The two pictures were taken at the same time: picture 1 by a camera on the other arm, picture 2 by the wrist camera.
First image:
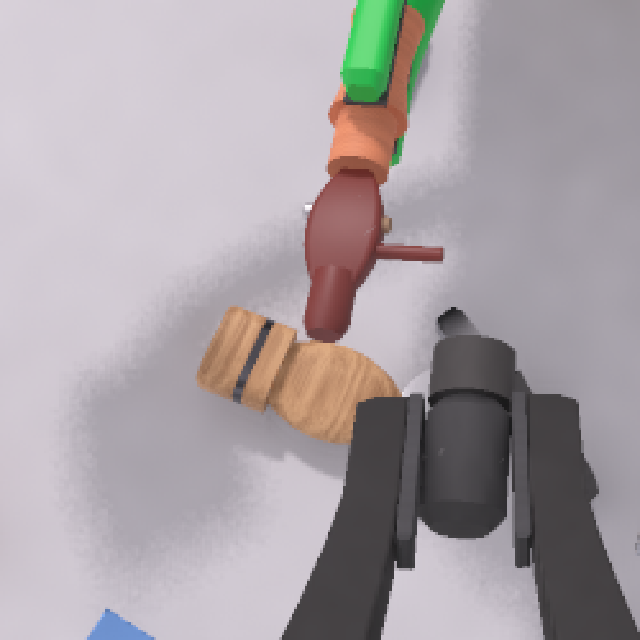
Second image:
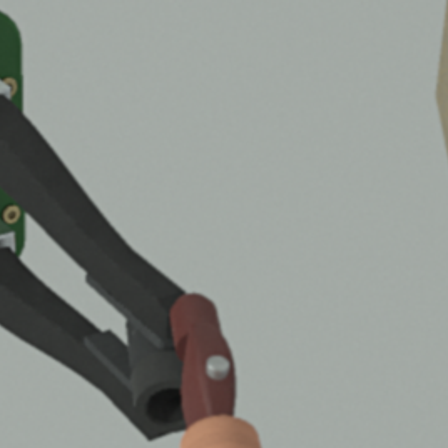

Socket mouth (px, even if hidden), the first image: (474, 352)
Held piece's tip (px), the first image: (323, 335)
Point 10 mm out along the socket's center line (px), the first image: (480, 287)
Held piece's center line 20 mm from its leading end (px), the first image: (348, 215)
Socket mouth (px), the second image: (171, 407)
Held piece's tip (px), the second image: (192, 306)
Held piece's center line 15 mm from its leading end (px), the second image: (205, 374)
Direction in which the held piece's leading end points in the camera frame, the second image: [0.01, -0.61, 0.79]
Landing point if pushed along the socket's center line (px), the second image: (190, 298)
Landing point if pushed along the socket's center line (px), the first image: (321, 347)
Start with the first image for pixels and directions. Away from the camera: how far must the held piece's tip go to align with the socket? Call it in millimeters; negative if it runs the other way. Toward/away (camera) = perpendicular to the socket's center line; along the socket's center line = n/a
-4.1
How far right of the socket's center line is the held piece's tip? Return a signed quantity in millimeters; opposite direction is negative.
-21.9
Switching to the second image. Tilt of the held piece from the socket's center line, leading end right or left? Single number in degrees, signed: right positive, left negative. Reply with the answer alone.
0
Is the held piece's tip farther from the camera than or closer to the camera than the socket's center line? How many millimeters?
21.5 mm closer
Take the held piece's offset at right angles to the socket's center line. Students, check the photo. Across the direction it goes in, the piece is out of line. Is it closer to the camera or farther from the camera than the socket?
Closer
